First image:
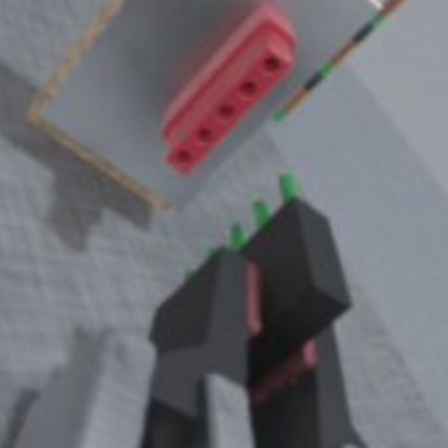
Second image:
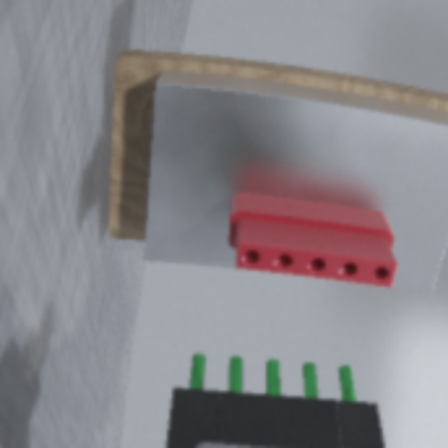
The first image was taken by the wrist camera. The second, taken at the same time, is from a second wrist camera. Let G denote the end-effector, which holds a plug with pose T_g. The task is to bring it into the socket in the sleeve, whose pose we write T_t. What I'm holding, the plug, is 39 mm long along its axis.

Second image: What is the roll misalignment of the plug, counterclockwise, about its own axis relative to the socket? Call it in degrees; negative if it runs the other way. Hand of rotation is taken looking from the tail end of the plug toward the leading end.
1
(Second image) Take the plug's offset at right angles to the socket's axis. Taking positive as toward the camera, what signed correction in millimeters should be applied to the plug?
+8.6 mm
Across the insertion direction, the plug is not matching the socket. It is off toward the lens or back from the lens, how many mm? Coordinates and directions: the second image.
Back from the lens, 8.6 mm.
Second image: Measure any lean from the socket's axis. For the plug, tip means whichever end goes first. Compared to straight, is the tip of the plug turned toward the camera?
Yes
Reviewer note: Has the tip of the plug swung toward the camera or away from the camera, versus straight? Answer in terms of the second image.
The tip has swung 4° toward the camera.
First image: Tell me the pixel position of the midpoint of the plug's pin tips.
[236, 229]
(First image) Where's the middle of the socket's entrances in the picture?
[225, 113]
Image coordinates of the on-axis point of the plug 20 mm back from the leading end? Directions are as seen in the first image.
[243, 292]
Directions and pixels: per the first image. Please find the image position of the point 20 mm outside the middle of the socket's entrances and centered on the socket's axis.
[225, 153]
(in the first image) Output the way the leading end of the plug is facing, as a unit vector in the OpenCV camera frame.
[-0.07, -0.68, 0.73]
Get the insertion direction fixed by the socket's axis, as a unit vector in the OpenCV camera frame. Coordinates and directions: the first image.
[-0.01, -0.64, 0.77]
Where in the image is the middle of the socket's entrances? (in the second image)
[317, 265]
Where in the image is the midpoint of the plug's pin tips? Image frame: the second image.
[272, 363]
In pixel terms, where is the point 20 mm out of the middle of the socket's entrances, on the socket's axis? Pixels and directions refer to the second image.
[326, 309]
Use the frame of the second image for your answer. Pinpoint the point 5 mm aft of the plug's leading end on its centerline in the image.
[273, 379]
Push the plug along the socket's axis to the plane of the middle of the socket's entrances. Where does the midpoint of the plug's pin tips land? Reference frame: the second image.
[269, 302]
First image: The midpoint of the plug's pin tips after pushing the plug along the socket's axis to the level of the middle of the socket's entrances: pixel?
[235, 169]
